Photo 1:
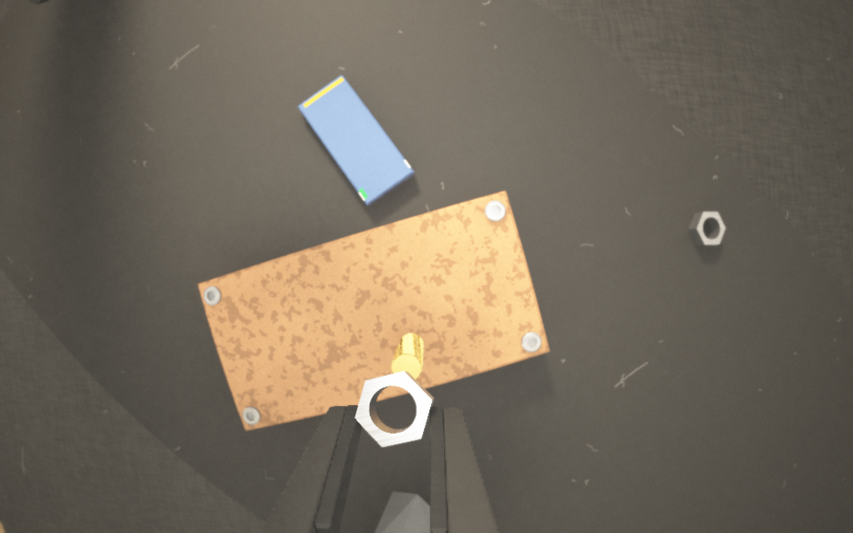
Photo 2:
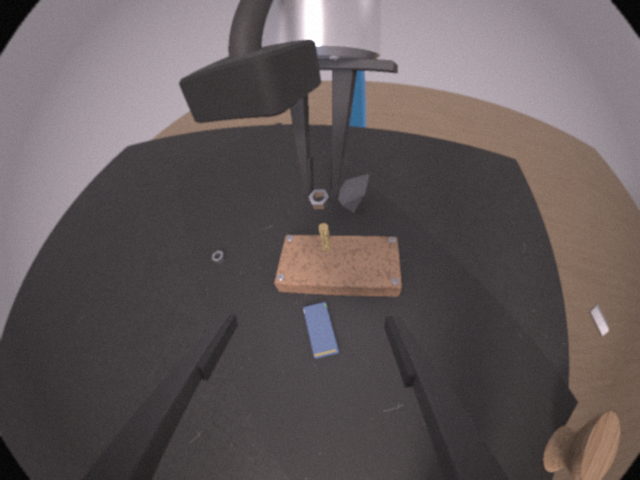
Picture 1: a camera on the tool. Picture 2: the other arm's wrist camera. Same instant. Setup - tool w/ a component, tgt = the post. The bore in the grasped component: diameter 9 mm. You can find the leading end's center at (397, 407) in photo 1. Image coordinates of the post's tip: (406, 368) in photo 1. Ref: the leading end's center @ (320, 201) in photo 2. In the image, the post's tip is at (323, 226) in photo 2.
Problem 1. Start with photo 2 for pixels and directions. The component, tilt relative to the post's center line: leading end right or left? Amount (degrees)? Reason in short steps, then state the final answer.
Leading end at (320, 201)
10 mm back along its center line: (317, 194)
If it were straight, that would be at (318, 191)
The difference has a component of 1.0 px left
At about 1.41 px/mm, that's 1.0 / 1.41 = 0.7 mm
Its rear end leans asin(0.7 / 10) = 4° that way, so its leading end points right
Answer: Right, 4°

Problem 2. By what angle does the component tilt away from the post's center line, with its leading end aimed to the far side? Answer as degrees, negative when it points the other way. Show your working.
Leading end at (320, 201)
10 mm back along its center line: (317, 194)
If it were straight, that would be at (318, 191)
The difference has a component of 2.4 px to the near side
At about 0.89 px/mm, that's 2.4 / 0.89 = 2.7 mm
Its rear end leans asin(2.7 / 10) = 16° that way, so its leading end points to the far side
Answer: 16

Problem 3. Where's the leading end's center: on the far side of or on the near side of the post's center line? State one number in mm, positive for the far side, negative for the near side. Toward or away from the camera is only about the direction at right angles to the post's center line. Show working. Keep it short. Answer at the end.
Photo 2: leading end at (320, 201), post at (323, 226)
Photo 1: leading end at (397, 407), post at (406, 368)
Let g be the gap along the axis, d the offset away from photo 2's camera, and s the offset to the right in photo 2
s ≈ 0.7 mm
In photo 2 it looks 18.9 mm out along the axis: 0.67 g + 0.74 d = 18.9
In photo 1 it looks -0.2 mm across the axis (right is positive): 0.65 d - 0.76 s = -0.2
Solving: g = 27.6 mm, d = 0.5 mm
Answer: 0.5

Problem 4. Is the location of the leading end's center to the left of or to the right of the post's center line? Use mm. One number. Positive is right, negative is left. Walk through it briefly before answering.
Leading end at (320, 201), post at (323, 226)
Gap along the axis ≈ 27.7 mm
Pushed straight on, it lands at (323, 226)
Its miss has a component of 0.8 px right
Scale that way ≈ 1.2 px/mm
Offset = 0.8 / 1.2 = 0.7 mm
Answer: 0.7
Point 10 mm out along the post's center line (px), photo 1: (404, 378)
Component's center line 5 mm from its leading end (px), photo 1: (394, 408)
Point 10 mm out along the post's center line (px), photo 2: (321, 218)
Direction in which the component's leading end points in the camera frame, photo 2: [0.14, 0.35, 0.93]
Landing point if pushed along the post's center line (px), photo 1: (405, 371)

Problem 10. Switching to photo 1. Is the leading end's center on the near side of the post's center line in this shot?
No

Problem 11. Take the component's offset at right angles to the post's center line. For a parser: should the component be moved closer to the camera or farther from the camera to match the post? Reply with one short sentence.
It should be moved closer to the camera.
